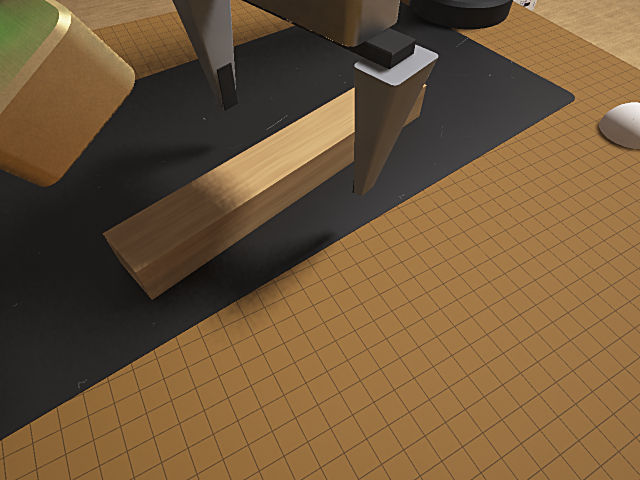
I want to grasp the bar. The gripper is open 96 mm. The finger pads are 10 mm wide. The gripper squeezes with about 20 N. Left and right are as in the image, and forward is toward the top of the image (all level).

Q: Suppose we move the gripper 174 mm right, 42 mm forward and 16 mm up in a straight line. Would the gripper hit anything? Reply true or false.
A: false
